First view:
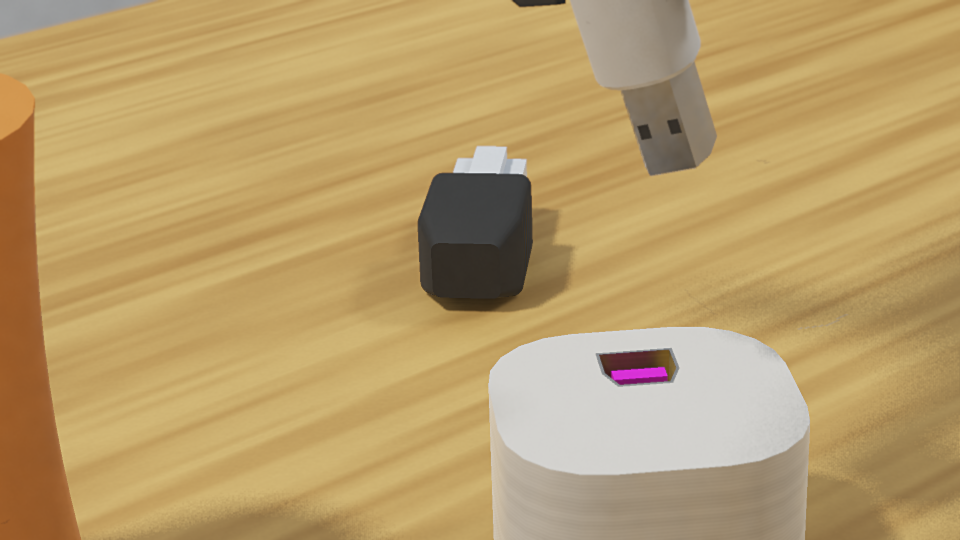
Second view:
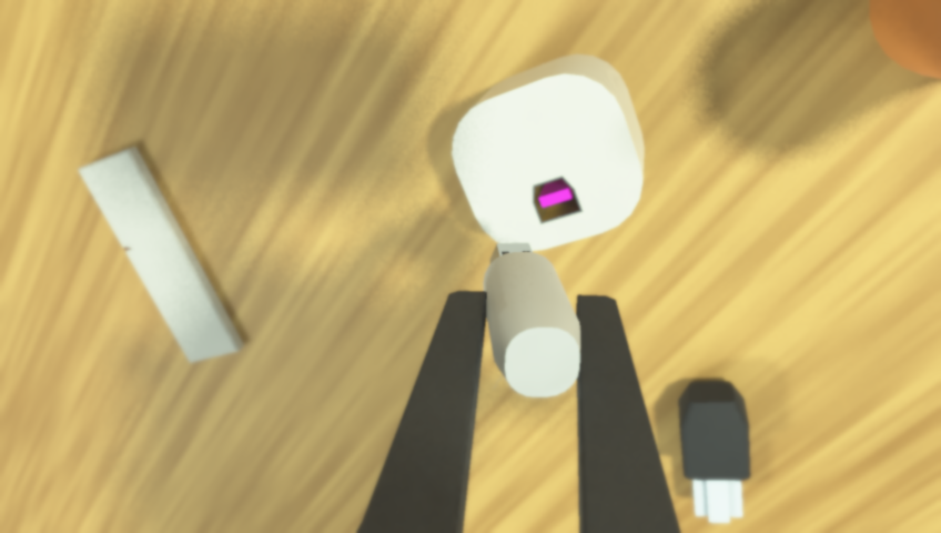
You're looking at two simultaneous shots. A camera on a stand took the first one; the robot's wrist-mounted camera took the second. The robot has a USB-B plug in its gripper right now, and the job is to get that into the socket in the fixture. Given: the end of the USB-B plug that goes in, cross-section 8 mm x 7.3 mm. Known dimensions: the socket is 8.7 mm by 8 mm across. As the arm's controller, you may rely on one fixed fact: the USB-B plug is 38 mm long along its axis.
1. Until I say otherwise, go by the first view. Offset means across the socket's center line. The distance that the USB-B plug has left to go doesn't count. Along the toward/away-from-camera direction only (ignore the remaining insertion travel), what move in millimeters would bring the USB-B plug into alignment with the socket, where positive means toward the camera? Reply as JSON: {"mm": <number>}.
{"mm": 1.5}
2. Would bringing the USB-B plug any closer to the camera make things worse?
No
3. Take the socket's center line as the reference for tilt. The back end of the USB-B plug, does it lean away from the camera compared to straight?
No
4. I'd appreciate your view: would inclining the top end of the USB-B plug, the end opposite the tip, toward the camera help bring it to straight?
No
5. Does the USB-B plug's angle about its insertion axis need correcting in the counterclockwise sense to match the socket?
Yes.
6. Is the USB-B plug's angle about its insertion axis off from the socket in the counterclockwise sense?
No.
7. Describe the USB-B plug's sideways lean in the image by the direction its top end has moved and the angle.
Left, 17°
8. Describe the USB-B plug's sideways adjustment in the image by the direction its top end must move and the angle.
Right, 17°
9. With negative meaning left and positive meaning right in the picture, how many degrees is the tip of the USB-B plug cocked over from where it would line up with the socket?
17°
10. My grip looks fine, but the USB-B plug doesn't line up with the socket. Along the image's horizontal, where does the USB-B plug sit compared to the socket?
To the right of it.
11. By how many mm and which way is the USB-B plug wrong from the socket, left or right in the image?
4.5 mm right
